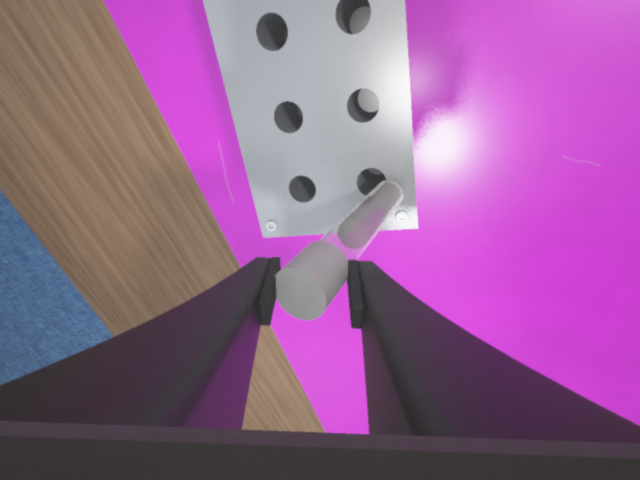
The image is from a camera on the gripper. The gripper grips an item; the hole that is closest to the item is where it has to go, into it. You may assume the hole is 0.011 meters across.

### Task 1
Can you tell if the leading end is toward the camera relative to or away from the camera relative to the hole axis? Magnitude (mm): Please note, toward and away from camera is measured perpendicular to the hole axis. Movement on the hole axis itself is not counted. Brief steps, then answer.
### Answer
Leading end at (389, 193), hole at (371, 182)
Gap along the axis ≈ 3.5 mm
Pushed straight in, it lands at (390, 190)
Its miss has a component of 3.7 px away from the camera
Scale that way ≈ 2.63 px/mm
Offset = 3.7 / 2.63 = 1.4 mm
Final answer: Away, 1.4 mm
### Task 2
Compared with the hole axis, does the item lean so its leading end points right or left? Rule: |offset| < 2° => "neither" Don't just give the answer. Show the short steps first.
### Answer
Leading end at (389, 193)
50 mm back along its center line: (335, 253)
If it were straight, that would be at (380, 260)
The difference has a component of 45.2 px left
At about 4.18 px/mm, that's 45.2 / 4.18 = 10.8 mm
Its tail end leans asin(10.8 / 50) = 12° that way, so its leading end points right
Final answer: Right
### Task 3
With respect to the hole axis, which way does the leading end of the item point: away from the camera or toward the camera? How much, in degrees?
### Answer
Toward, 2°
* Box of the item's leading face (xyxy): [377, 180, 402, 205]
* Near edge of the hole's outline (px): (374, 168)
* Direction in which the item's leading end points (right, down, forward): [0.43, -0.40, 0.81]
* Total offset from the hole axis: 7.5 mm
